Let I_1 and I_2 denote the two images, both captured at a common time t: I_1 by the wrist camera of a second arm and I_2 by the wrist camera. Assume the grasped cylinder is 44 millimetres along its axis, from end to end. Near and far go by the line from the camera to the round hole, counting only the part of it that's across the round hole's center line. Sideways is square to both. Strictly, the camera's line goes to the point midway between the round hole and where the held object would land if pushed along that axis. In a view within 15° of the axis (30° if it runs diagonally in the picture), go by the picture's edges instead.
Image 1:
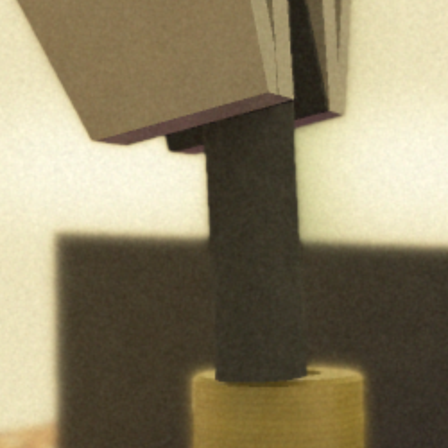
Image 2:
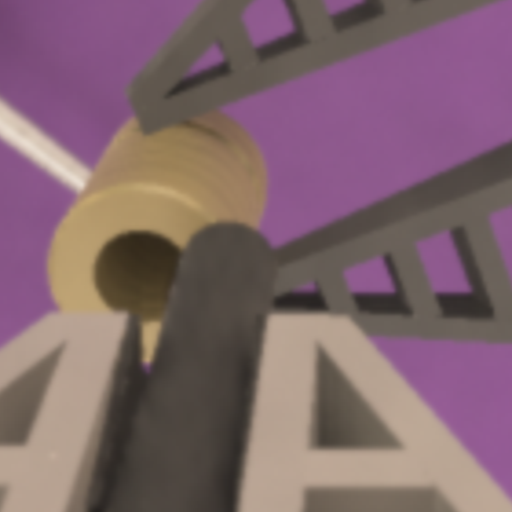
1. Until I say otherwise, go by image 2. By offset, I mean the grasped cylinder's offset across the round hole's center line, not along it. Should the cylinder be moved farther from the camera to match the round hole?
Yes

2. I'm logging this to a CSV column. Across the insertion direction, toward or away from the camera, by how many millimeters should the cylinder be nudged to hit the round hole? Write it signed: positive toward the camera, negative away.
-3.4

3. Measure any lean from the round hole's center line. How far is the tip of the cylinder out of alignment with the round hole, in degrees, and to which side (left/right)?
2 degrees, left
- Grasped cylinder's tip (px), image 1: [261, 376]
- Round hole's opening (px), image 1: [277, 372]
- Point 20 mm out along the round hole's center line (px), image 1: [274, 128]
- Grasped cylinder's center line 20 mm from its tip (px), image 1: [248, 114]
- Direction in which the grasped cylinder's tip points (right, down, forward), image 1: [0.05, 1.00, 0.01]
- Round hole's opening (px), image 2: [142, 276]
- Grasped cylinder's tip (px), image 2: [229, 266]
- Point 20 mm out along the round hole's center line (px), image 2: [91, 391]
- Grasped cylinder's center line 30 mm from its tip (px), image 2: [184, 466]
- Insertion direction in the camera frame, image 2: [0.01, -0.39, 0.92]
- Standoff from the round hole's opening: 0.3 mm
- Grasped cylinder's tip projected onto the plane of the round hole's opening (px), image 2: [229, 264]
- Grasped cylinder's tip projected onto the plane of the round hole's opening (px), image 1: [261, 380]
